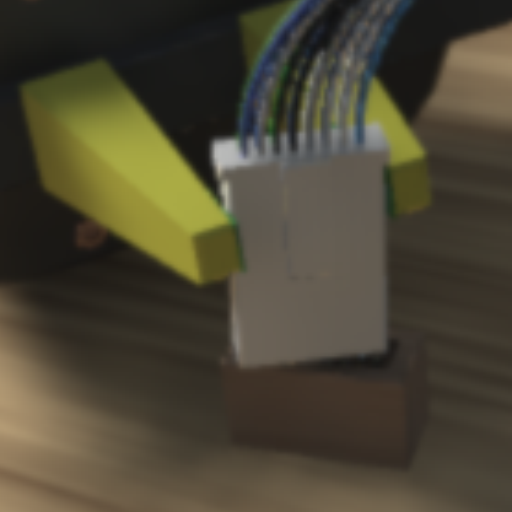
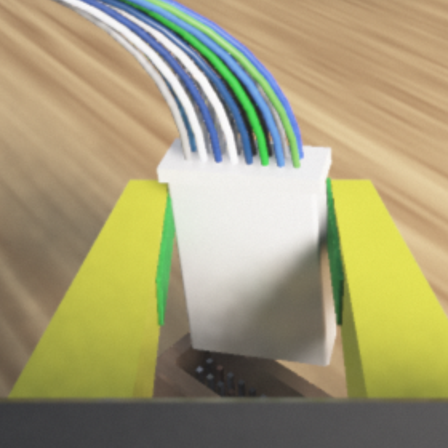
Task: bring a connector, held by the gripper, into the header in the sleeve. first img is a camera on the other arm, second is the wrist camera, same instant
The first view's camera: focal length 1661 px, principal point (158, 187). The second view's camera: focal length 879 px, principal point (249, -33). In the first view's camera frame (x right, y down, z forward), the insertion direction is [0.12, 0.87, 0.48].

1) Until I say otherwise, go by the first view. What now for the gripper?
Tilt the connector's rear end 2 degrees left, pivoting on its tip. Turn it 27 degrees clockwise, as seen from its rear end. Move the connector 2 mm right and 5 mm away from the camera. Then push it straight in.
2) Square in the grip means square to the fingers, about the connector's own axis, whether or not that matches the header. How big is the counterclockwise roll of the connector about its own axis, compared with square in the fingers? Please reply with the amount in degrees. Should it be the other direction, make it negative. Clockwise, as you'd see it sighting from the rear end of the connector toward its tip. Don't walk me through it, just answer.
-15
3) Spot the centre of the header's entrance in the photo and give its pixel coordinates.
(322, 346)
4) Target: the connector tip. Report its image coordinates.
(310, 346)
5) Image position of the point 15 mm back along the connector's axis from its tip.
(305, 246)
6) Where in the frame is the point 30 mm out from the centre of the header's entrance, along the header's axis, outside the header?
(304, 146)
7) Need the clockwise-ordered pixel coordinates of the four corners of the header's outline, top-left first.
(261, 323), (401, 339), (388, 370), (244, 352)
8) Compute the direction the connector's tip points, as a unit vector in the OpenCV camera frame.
[0.08, 0.88, 0.47]
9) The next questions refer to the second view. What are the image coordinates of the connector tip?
(264, 340)
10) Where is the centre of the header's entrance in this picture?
(241, 382)
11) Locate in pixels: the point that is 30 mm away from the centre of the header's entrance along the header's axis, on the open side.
(227, 193)
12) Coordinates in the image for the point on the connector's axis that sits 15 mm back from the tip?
(254, 250)
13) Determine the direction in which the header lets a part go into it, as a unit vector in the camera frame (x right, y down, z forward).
[0.05, 0.93, 0.36]
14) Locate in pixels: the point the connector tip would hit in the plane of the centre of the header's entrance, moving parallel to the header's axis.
(265, 359)
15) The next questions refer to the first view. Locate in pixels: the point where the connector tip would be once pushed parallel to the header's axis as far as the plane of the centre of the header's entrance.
(312, 367)
